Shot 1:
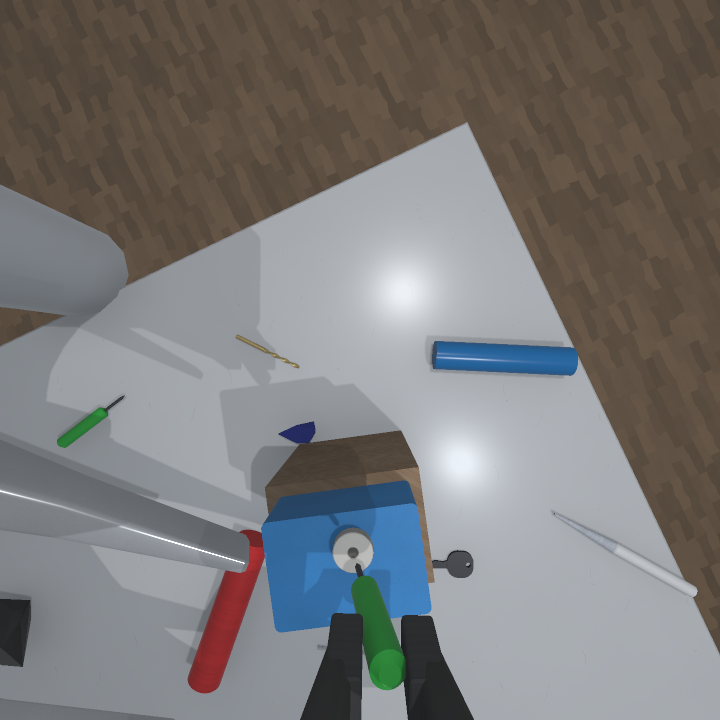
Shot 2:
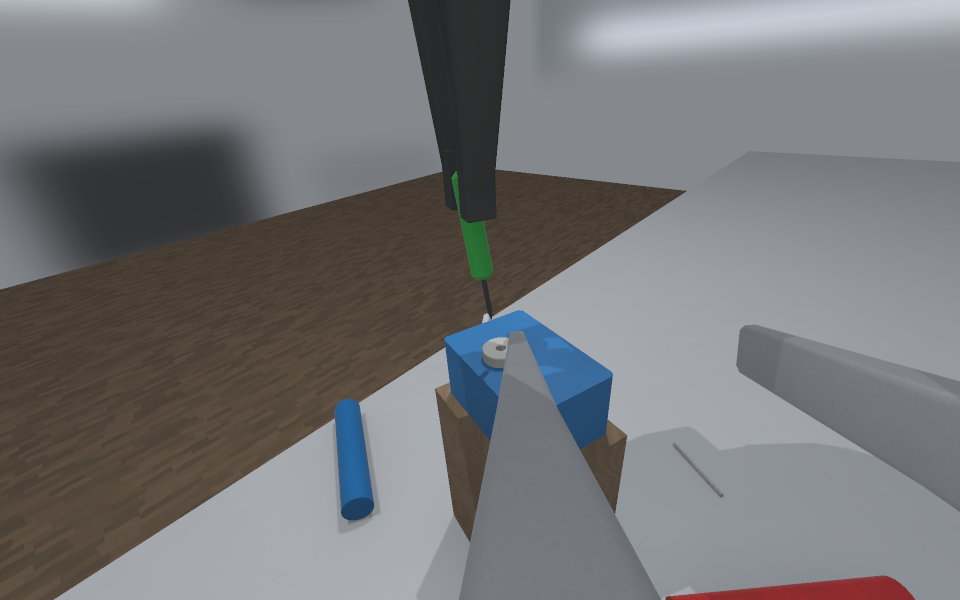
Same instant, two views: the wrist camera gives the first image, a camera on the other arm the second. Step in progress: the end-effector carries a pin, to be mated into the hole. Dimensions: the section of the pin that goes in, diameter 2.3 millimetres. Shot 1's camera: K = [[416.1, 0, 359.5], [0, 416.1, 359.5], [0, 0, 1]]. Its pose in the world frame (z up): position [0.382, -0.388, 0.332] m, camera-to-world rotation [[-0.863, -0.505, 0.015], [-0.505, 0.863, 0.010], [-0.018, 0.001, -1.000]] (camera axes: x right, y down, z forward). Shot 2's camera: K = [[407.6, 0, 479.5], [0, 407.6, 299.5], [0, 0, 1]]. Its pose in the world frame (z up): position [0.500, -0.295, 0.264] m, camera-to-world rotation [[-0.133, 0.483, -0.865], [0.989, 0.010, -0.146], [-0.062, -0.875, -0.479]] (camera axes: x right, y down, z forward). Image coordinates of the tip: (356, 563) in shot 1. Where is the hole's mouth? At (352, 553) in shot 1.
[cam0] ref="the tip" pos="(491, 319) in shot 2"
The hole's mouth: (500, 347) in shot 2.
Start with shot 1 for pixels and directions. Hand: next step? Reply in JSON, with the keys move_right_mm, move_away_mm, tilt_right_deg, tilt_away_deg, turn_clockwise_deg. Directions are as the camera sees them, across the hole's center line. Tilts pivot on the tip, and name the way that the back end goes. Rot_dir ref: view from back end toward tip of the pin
{"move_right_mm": -1.9, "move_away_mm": 3.2, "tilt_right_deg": -8, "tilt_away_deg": 5, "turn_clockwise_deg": 0}
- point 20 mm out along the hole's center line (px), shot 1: (351, 577)
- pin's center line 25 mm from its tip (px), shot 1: (366, 594)
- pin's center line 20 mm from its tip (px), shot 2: (483, 278)
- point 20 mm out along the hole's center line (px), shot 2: (499, 310)
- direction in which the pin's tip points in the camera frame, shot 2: [0.19, 0.91, 0.38]
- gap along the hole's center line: 15 mm
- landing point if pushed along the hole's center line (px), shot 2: (493, 346)
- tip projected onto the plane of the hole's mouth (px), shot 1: (357, 546)
